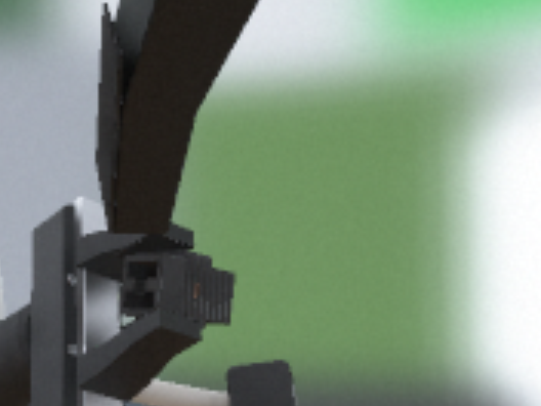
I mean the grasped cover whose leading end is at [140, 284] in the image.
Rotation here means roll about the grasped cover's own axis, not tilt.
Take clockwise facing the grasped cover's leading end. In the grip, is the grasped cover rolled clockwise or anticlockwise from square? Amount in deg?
23.1° clockwise
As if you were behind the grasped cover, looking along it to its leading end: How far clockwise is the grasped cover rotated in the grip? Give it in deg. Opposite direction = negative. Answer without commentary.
-23.1
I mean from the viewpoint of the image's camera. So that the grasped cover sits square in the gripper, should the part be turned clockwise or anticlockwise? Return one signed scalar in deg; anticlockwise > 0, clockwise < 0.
23.1
